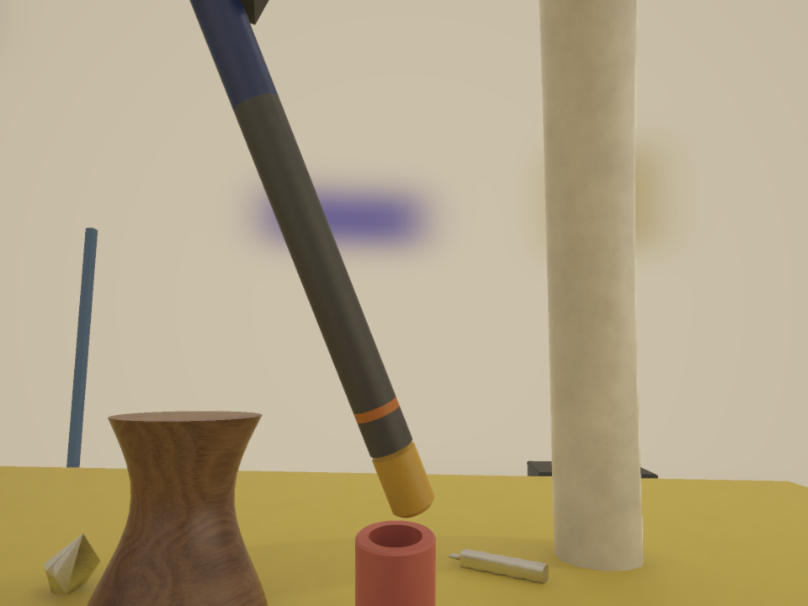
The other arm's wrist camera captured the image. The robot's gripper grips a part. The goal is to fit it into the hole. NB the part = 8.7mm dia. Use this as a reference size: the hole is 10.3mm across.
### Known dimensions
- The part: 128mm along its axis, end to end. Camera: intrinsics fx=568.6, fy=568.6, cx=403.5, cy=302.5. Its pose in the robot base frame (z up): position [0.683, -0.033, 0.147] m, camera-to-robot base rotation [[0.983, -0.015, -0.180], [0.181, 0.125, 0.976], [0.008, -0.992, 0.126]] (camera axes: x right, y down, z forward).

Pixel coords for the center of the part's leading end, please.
(415, 508)

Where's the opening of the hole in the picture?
(395, 535)

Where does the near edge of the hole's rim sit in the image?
(395, 547)

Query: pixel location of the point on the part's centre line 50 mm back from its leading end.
(319, 264)

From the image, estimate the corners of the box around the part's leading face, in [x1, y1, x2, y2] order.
[399, 499, 431, 518]

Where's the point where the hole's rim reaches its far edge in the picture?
(396, 524)

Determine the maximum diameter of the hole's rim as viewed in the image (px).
54 px

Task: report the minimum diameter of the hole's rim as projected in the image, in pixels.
23 px

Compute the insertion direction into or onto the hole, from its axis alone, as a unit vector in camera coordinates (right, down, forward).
[0.00, 1.00, 0.02]

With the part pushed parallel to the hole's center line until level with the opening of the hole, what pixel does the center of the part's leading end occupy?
(415, 533)

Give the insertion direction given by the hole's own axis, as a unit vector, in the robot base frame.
[-0.02, 0.14, -0.99]

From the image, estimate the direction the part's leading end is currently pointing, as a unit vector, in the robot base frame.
[0.33, 0.23, -0.91]

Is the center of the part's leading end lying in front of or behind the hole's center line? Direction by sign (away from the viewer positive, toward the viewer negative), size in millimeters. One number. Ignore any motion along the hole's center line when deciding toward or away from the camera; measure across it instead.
1.1

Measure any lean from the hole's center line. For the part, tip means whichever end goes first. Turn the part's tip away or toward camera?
toward

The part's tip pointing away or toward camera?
away

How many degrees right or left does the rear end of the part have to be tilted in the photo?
21° right.

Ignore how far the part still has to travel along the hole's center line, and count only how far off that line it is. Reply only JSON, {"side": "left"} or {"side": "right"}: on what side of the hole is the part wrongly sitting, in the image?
{"side": "right"}

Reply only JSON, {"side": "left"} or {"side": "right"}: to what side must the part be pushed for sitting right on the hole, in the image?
{"side": "left"}

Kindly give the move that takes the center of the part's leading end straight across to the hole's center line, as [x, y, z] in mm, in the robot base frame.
[-3.5, -1.7, -0.2]

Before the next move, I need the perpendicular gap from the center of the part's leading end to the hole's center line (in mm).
3.9 mm
